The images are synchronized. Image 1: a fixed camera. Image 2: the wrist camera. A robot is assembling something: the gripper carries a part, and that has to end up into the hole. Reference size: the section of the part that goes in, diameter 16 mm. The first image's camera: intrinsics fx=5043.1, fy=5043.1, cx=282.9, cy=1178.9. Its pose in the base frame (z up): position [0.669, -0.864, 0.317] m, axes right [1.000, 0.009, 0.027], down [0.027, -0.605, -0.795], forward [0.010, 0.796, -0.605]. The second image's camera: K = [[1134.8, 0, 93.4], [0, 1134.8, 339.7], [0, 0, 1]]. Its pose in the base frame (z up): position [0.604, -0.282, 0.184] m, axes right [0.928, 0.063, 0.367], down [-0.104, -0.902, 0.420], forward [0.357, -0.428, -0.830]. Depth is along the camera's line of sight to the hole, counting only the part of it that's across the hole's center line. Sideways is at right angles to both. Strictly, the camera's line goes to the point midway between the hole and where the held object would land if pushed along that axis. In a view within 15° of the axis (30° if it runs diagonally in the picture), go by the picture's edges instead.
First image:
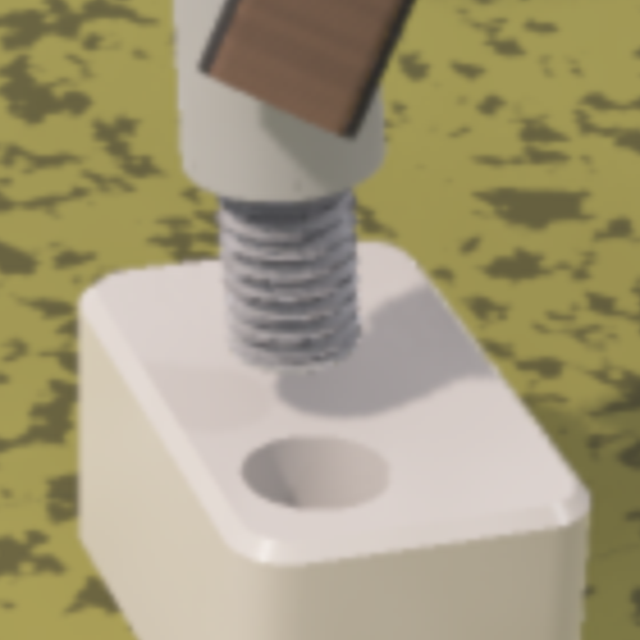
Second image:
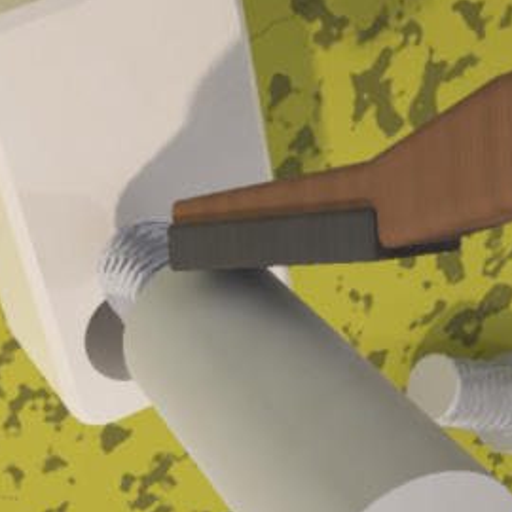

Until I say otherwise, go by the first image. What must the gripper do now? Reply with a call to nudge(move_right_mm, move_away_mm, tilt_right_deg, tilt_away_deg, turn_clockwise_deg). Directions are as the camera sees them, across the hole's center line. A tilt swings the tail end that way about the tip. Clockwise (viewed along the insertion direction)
nudge(3.1, -15.3, 5, 0, 0)

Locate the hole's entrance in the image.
(316, 472)

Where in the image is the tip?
(294, 344)

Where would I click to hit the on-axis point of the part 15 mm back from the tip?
(287, 225)

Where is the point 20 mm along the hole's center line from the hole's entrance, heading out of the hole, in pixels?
(322, 314)

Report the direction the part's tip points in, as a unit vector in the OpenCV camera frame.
[0.05, 0.80, 0.60]

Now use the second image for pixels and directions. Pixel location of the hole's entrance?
(134, 333)

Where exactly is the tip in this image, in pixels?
(146, 264)

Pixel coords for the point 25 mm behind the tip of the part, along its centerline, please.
(210, 335)

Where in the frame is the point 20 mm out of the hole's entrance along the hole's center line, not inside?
(188, 389)

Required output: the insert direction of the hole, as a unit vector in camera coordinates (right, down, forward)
[-0.37, -0.42, 0.83]

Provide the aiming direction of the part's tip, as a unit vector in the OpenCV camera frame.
[-0.29, -0.43, 0.86]

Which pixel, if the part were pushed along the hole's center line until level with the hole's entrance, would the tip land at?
(124, 245)

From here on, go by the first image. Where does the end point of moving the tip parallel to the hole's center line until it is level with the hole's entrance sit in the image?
(292, 406)

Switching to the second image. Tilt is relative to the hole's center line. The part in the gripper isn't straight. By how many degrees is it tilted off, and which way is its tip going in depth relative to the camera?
3°, tip away from the camera

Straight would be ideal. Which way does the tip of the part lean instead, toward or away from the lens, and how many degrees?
Away from the lens, 3°
